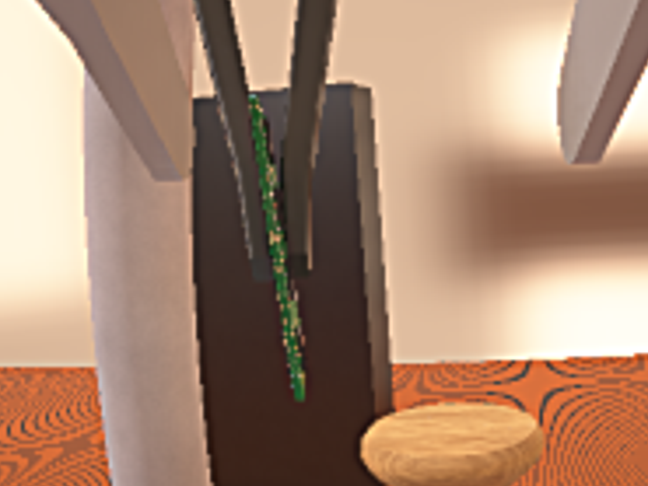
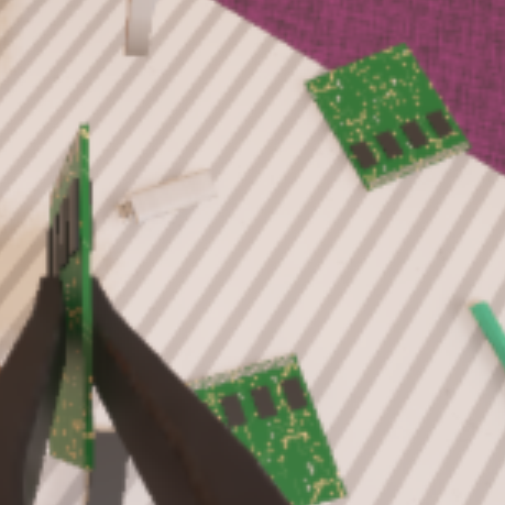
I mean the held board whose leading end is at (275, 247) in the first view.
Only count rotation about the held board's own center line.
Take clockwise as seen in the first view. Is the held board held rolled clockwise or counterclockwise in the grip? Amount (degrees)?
counterclockwise, 4°
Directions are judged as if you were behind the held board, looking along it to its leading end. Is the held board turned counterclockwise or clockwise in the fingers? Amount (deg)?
clockwise, 4°
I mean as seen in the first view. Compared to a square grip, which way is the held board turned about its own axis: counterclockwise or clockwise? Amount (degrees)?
counterclockwise, 4°
